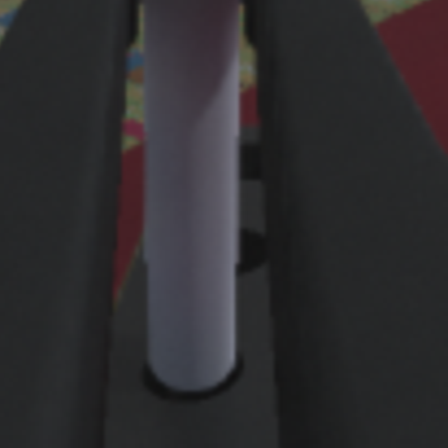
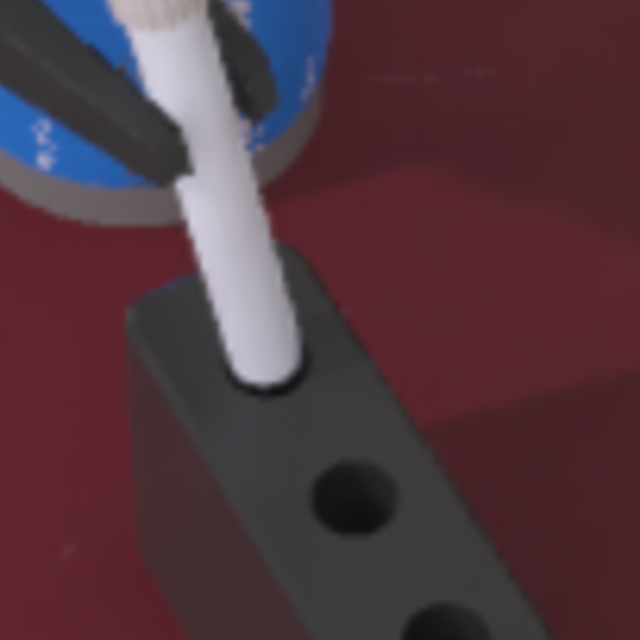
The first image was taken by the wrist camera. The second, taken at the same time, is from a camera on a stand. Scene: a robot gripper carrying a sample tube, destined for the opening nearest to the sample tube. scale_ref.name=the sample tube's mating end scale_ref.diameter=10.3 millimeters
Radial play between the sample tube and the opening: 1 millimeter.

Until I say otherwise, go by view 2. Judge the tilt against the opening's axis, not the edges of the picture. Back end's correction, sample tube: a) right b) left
a

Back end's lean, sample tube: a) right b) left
b

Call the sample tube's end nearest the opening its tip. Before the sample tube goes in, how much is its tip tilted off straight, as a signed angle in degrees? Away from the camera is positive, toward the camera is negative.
-2°

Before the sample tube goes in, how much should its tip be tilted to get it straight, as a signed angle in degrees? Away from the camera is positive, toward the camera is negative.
+2°
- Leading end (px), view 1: [191, 362]
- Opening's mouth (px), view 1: [192, 369]
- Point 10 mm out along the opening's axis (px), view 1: [182, 297]
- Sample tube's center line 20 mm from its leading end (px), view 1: [191, 226]
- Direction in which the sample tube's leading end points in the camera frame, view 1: [0.00, 0.90, 0.44]
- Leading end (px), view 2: [267, 357]
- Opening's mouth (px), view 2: [267, 361]
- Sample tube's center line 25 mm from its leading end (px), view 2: [235, 250]
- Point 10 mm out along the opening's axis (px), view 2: [267, 320]
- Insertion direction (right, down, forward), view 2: [-0.01, 0.67, 0.74]
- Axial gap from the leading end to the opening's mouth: 0.9 mm
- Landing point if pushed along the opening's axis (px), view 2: [267, 361]
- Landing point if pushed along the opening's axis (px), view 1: [192, 369]
